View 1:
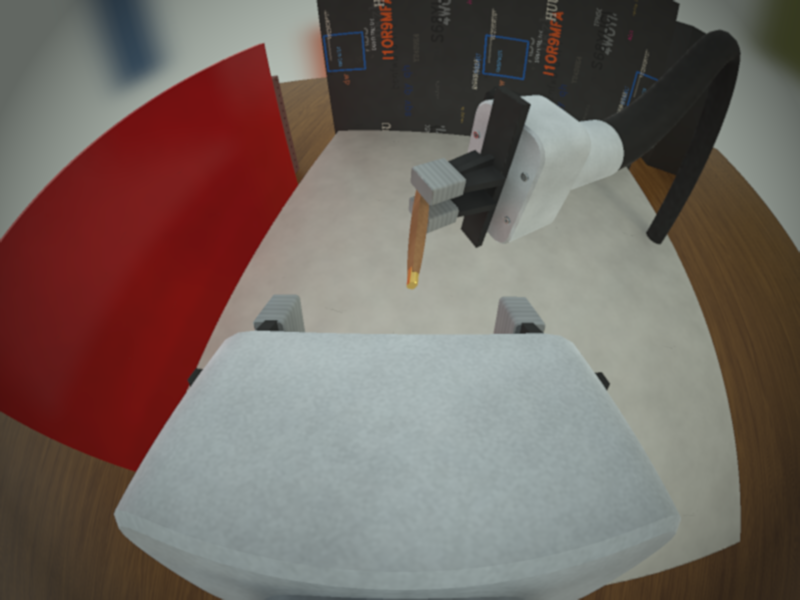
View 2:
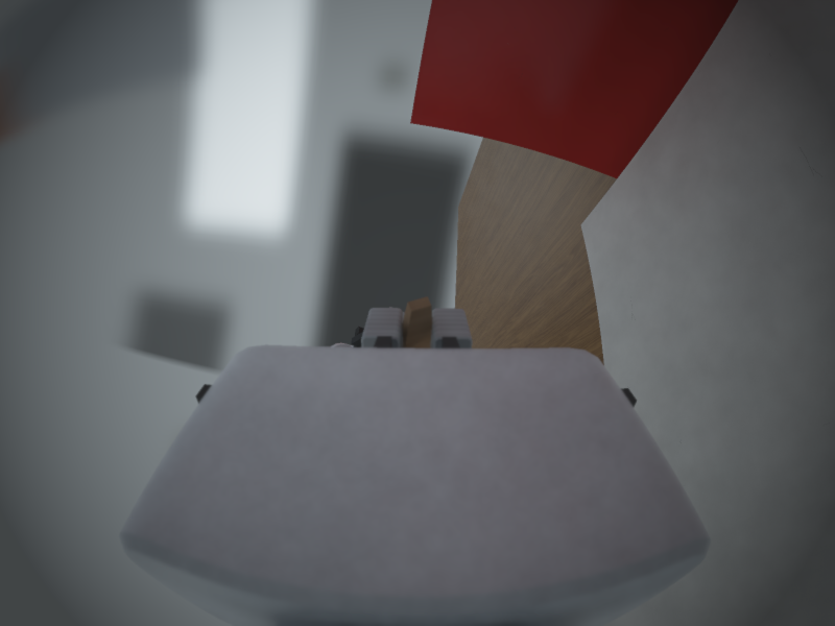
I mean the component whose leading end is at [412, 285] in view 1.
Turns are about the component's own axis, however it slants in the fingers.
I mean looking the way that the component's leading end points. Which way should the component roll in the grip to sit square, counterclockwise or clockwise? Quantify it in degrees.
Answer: Clockwise, 20°
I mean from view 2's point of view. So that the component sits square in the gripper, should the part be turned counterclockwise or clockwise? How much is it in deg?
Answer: Clockwise, 20°
